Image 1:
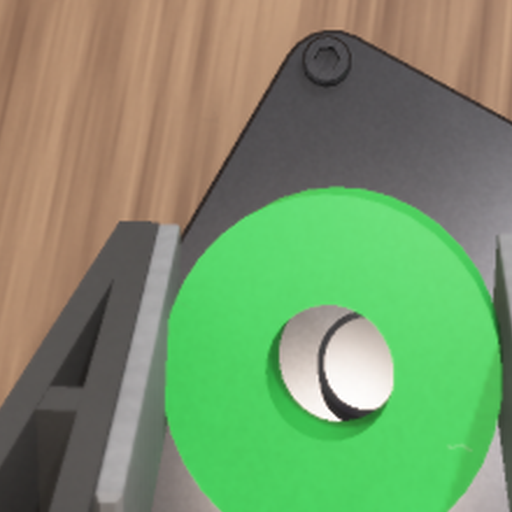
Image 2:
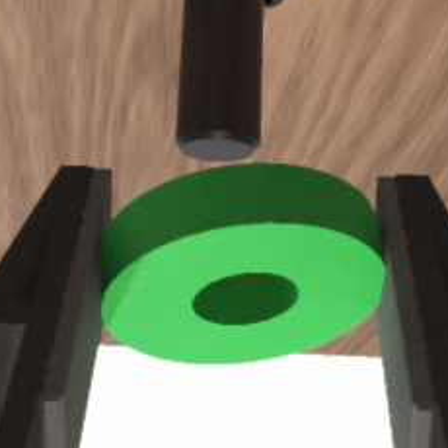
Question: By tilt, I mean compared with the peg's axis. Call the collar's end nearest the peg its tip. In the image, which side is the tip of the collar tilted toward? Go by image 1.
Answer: Right

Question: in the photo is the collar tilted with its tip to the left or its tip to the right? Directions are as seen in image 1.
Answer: right

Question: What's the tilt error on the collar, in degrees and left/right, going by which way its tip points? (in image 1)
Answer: 8° right

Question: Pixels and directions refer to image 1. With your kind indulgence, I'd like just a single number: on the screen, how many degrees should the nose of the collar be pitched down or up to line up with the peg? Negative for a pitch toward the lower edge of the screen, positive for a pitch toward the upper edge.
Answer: -15°

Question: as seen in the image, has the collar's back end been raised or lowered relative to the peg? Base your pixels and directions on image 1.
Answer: it's been lowered.

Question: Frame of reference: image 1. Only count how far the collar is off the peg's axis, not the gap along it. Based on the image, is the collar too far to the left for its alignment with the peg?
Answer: Yes

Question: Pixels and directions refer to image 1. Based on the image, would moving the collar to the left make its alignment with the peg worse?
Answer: Yes

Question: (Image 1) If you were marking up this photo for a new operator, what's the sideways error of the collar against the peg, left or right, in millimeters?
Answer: Left, 2.8 mm
